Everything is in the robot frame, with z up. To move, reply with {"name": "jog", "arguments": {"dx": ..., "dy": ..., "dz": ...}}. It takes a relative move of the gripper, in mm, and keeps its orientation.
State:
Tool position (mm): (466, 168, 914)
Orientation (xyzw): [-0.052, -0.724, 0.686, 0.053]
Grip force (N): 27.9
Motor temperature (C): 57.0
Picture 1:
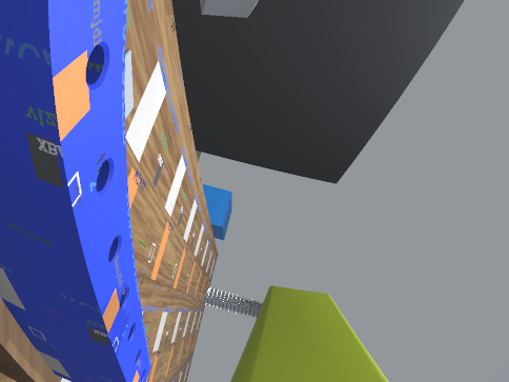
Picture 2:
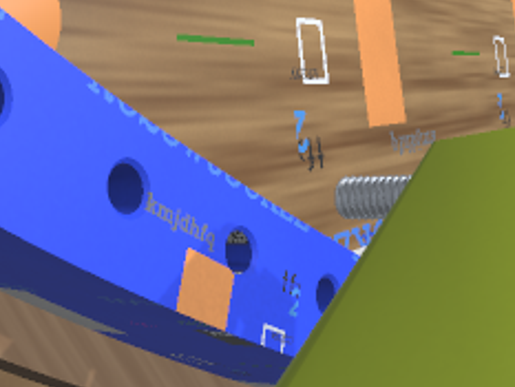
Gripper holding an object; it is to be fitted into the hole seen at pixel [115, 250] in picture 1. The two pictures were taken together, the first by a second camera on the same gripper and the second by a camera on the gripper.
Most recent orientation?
[-0.052, -0.724, 0.686, 0.053]
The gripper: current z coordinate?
914 mm
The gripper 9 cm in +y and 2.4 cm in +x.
{"name": "jog", "arguments": {"dx": 24, "dy": 90, "dz": 0}}
